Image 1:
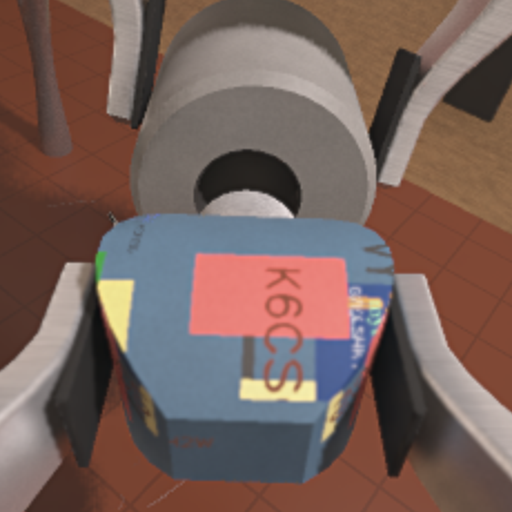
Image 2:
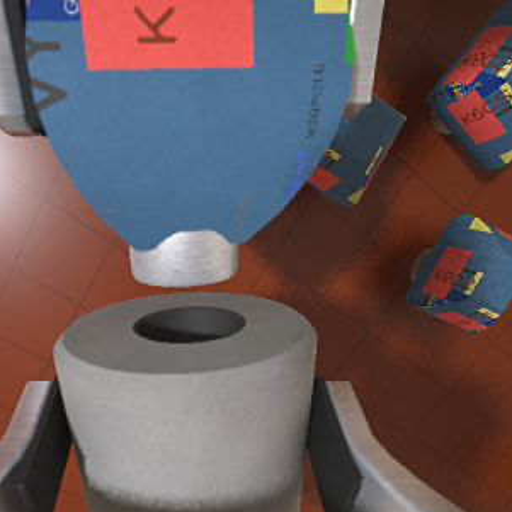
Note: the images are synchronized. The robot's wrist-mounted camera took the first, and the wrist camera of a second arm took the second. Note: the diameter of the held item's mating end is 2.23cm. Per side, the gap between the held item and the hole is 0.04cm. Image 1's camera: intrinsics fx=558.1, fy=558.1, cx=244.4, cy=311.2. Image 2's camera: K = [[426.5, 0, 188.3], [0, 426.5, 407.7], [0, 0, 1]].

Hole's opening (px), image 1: [247, 198]
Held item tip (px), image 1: [246, 232]
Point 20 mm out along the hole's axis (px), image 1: [246, 253]
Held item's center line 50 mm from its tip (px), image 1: [240, 425]
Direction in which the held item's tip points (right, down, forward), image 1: [0.02, -0.70, 0.72]
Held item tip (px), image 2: [185, 273]
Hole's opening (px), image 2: [189, 322]
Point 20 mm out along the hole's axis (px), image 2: [184, 224]
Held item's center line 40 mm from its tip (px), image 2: [173, 25]
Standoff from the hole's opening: 10 mm
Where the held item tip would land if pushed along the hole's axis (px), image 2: [187, 320]
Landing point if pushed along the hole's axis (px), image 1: [246, 206]
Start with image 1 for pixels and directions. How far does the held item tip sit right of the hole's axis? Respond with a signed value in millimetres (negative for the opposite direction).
0
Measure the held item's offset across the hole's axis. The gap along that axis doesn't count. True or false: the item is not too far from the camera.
False
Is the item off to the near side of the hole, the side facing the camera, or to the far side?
far
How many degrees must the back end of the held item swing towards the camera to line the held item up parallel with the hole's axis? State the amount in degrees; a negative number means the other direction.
0
